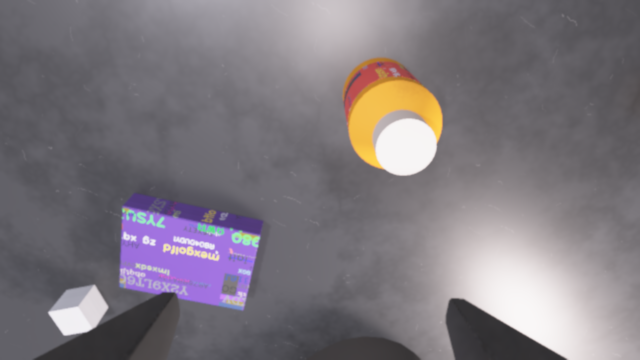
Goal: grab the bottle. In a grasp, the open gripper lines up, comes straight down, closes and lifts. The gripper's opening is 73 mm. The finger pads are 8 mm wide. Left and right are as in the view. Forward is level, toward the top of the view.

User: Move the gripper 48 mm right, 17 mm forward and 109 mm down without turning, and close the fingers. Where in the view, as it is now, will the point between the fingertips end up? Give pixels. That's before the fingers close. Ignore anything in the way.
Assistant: [413, 120]

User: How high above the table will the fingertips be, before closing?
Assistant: 83 mm

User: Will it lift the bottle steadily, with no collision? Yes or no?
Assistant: Yes
